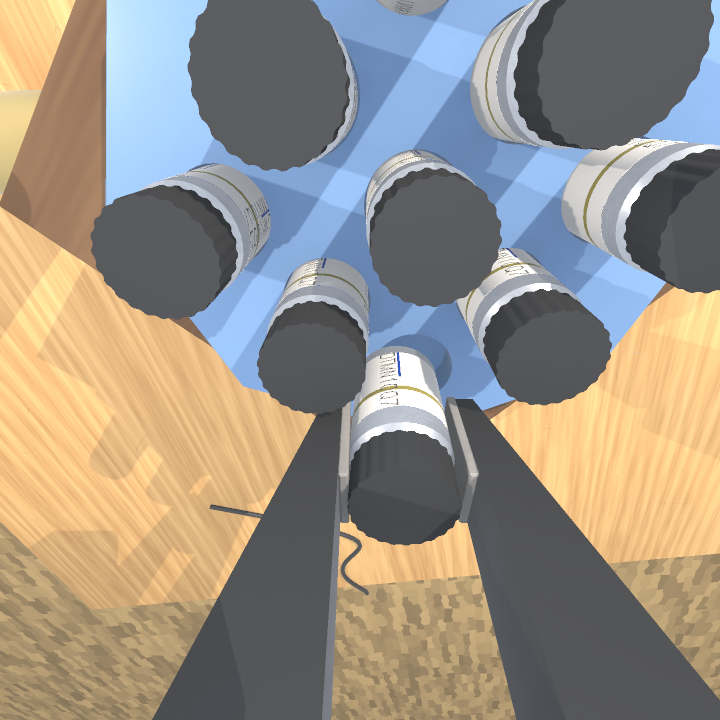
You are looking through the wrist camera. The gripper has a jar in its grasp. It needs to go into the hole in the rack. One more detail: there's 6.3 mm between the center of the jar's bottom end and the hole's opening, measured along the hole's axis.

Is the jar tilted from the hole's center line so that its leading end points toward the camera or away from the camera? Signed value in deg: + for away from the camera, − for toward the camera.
2
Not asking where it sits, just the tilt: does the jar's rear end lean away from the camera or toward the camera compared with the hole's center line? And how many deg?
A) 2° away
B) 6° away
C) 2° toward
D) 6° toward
C
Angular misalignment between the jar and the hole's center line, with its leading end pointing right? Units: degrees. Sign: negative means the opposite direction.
1
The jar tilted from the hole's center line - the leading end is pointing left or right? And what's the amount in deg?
right, 1°
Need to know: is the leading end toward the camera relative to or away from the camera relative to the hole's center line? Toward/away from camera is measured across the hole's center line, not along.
toward
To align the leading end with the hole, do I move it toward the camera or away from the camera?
away
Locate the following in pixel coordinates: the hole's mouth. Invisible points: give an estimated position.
(412, 369)
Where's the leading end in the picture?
(395, 377)
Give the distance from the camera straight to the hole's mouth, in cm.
14.1 cm
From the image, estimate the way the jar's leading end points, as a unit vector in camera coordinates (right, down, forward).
[0.04, -0.50, 0.86]
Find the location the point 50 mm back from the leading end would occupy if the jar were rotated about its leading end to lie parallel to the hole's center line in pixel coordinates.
(408, 498)
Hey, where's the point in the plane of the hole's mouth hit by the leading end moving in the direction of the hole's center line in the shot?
(394, 367)
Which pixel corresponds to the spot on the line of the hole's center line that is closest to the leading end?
(414, 379)
